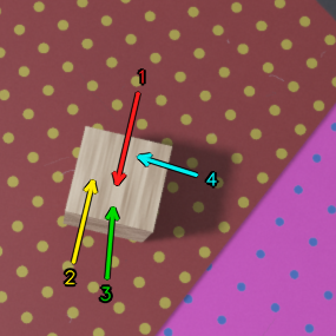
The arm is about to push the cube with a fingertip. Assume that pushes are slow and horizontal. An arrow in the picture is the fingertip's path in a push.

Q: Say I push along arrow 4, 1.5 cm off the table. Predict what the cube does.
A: It slides, and turns counterclockwise by about 35° (seen from above).

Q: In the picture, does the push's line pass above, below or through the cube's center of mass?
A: Above it

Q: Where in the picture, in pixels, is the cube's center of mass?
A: [114, 186]

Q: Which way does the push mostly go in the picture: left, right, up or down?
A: left

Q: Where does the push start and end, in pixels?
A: From [196, 174] to [139, 157]
